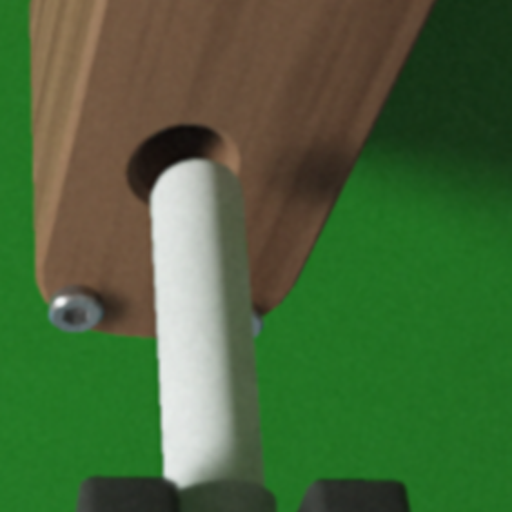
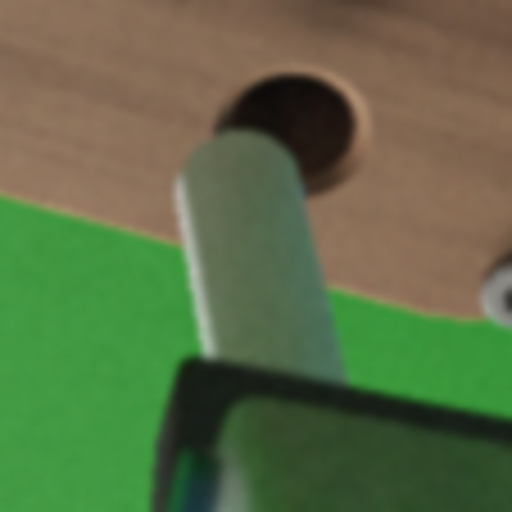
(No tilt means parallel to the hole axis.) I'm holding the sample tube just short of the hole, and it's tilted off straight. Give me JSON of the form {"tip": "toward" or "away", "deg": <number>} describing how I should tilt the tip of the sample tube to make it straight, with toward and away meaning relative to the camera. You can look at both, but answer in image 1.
{"tip": "away", "deg": 6.8}

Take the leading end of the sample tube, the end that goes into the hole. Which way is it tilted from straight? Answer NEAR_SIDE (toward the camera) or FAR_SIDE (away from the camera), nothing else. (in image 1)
NEAR_SIDE

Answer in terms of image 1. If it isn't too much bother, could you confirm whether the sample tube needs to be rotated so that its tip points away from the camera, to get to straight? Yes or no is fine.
Yes

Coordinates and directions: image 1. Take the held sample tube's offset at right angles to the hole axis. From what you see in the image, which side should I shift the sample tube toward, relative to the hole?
The left

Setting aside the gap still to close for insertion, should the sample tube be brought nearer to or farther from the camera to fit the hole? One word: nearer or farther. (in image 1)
farther

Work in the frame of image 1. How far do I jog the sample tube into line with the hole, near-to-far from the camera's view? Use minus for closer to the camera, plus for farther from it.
+4.1 mm

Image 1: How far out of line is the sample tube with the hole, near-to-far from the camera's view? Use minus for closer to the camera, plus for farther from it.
-4.1 mm

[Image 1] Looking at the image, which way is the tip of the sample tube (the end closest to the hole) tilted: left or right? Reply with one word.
right

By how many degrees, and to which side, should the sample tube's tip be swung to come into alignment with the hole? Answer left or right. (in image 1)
1.8 degrees, left
